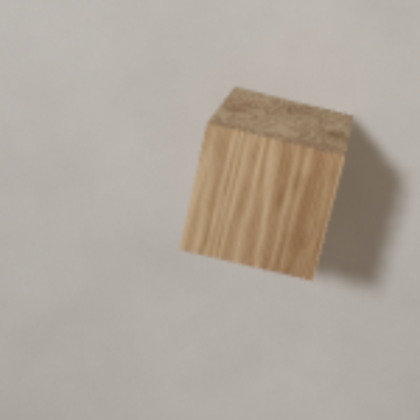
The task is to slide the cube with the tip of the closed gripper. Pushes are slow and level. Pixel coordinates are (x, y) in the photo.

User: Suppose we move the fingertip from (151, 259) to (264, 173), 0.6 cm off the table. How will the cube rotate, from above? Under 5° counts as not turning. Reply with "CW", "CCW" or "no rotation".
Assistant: CW
